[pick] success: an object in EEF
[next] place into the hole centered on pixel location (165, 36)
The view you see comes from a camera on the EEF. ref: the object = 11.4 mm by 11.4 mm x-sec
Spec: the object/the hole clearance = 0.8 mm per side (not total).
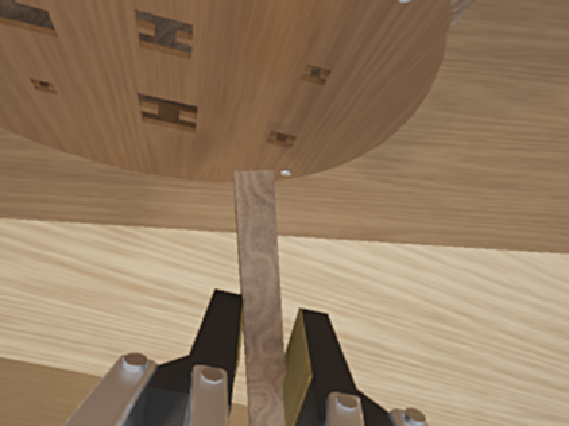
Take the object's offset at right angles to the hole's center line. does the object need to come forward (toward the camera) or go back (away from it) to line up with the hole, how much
forward, 23.2 mm
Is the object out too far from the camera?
Yes
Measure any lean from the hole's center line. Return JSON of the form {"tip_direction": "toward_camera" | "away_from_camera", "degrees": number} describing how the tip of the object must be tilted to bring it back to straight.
{"tip_direction": "away_from_camera", "degrees": 4}
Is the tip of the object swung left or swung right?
It's swung left.
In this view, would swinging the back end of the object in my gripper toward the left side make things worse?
No
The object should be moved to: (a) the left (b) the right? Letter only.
a
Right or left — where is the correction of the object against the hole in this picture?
Left
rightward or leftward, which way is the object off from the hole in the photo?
rightward
